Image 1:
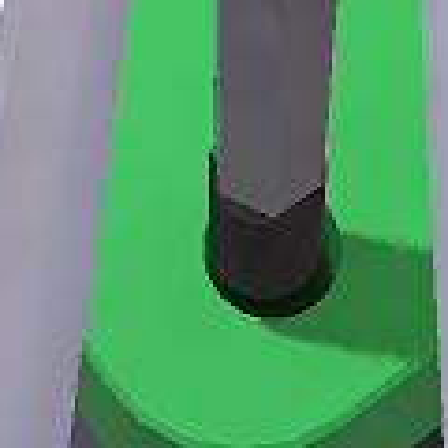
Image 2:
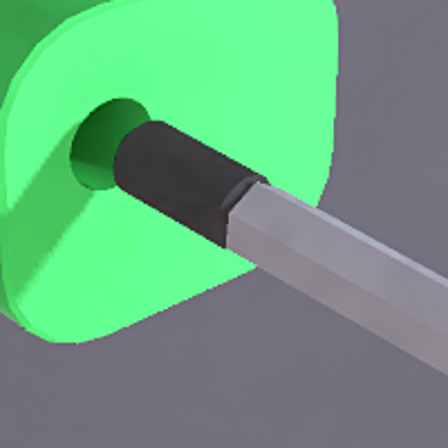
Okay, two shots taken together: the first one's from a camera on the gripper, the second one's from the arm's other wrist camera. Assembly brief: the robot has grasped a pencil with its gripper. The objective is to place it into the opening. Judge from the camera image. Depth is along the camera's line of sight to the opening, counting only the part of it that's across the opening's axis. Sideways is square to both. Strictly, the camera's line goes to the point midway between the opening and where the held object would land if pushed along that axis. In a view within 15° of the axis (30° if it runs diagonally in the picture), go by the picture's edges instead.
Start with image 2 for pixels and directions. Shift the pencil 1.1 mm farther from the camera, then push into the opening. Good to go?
Not yet. Swing the pencil's rear end 8 deg closer to the camera, pivoting on its leading end. Then make that move, and slide it straight in.
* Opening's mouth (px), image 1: (272, 248)
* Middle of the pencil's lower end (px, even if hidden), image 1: (264, 249)
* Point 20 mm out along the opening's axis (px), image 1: (276, 163)
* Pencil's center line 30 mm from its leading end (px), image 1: (272, 40)
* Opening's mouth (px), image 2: (112, 144)
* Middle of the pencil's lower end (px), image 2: (135, 151)
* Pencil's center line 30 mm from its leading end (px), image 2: (399, 299)
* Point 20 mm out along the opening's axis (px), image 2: (261, 230)
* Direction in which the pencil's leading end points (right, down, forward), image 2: [-0.83, -0.42, 0.37]
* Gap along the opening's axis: 4.0 mm
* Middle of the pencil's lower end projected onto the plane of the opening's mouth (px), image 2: (106, 135)
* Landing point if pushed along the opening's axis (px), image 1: (263, 265)
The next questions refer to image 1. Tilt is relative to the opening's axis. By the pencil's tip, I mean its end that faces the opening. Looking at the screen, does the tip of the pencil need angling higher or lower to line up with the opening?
Higher
